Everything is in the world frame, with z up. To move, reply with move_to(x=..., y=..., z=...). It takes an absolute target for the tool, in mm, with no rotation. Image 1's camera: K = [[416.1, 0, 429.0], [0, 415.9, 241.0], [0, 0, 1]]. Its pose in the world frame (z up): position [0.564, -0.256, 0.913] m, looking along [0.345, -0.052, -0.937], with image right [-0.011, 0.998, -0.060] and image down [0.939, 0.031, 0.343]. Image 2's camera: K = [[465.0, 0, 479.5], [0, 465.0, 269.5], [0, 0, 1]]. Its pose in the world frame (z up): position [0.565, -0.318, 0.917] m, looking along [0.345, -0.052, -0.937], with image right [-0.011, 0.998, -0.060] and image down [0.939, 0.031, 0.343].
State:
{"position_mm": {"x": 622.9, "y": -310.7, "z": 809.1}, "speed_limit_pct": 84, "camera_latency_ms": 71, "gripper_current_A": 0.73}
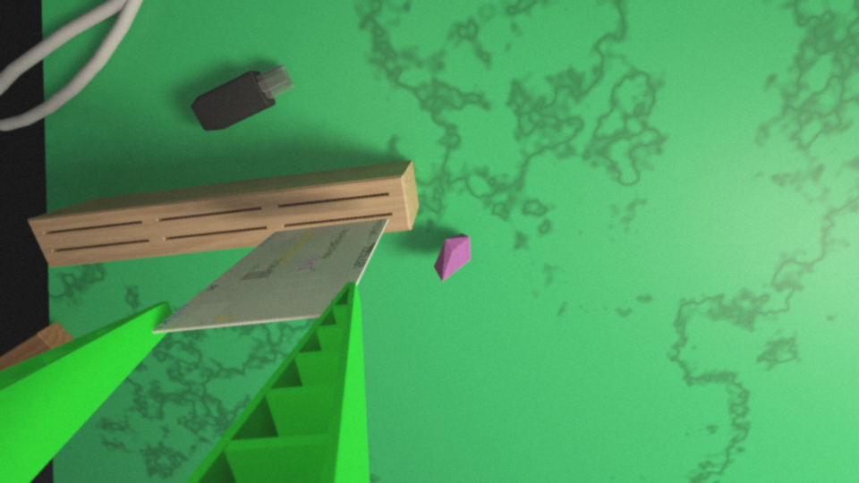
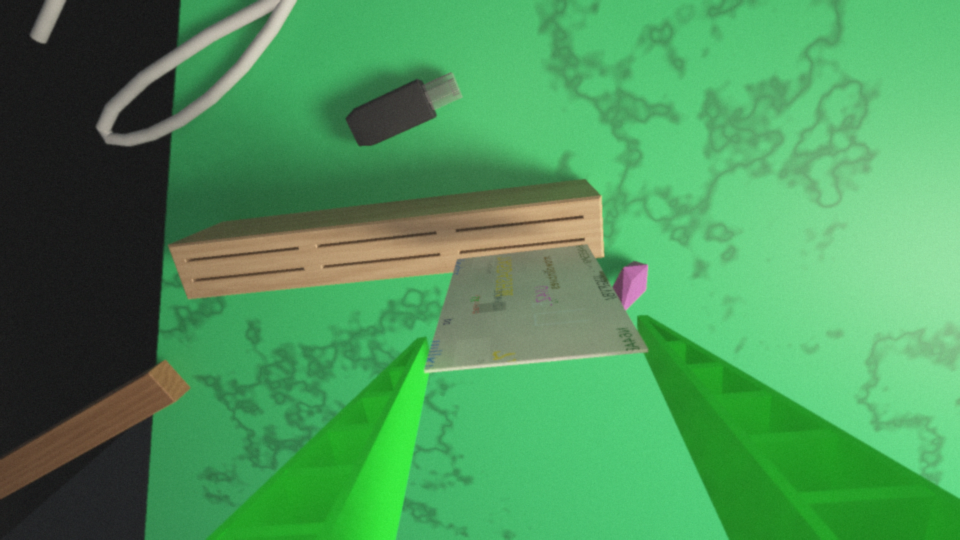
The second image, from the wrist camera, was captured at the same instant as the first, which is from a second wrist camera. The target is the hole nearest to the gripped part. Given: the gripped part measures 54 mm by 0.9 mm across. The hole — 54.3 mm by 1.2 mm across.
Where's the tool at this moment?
{"x": 622.9, "y": -310.7, "z": 809.1}
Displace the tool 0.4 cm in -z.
move_to(x=622.9, y=-310.7, z=805.1)
